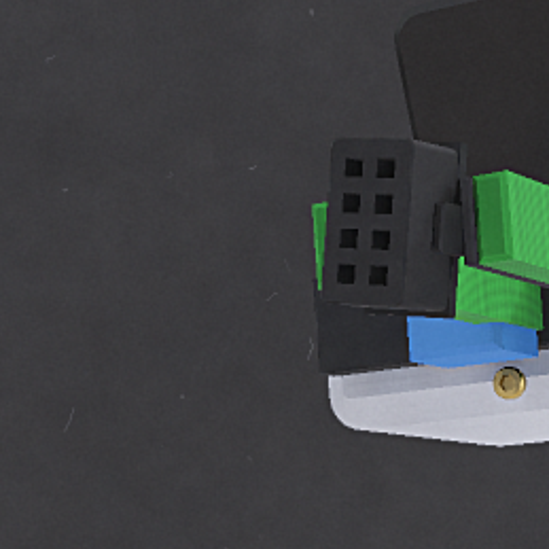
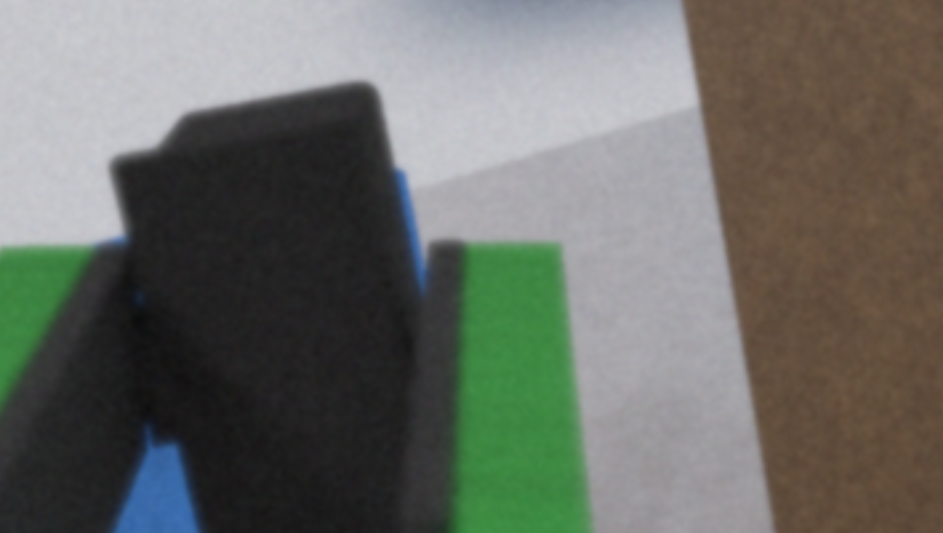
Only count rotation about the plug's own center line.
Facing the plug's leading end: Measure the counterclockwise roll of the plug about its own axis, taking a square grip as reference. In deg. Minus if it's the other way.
-10.5
